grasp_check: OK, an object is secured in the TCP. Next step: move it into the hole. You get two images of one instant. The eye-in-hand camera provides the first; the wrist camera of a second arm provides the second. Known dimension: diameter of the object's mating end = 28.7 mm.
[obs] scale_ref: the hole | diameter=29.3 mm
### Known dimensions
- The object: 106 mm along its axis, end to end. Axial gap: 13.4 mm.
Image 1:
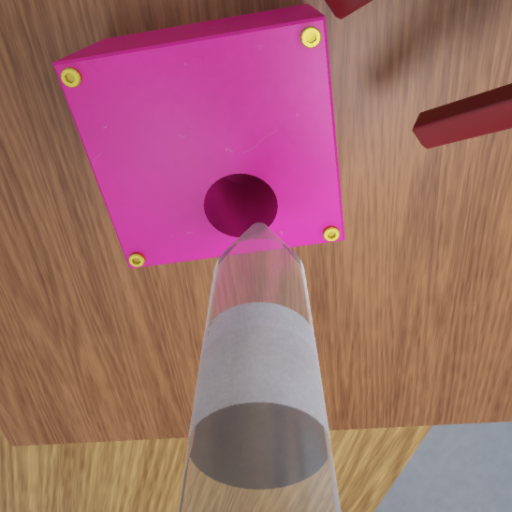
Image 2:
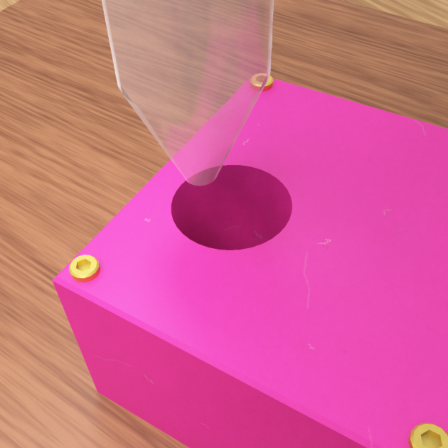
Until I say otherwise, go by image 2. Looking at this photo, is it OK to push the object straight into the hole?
Not yet. Move the object 6.7 mm right and 3.8 mm to the far side. Then slide it straight in.

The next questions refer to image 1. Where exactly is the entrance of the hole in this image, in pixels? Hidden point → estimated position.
(240,206)

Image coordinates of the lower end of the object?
(259,230)

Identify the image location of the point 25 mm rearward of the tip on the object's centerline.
(259,275)

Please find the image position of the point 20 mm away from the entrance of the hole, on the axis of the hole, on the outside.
(238,235)

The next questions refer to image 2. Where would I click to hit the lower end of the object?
(200,174)

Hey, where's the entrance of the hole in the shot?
(231,204)

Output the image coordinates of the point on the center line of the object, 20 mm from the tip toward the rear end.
(195,96)

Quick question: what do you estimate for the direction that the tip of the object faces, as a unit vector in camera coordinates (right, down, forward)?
[0.07, 0.63, 0.77]

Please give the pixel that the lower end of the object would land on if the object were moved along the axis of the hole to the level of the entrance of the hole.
(203,217)

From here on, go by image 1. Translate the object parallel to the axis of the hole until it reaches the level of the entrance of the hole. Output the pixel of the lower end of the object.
(259,211)

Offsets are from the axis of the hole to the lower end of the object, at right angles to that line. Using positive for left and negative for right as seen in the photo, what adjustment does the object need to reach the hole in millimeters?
+7.4 mm

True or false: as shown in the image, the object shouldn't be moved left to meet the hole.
False
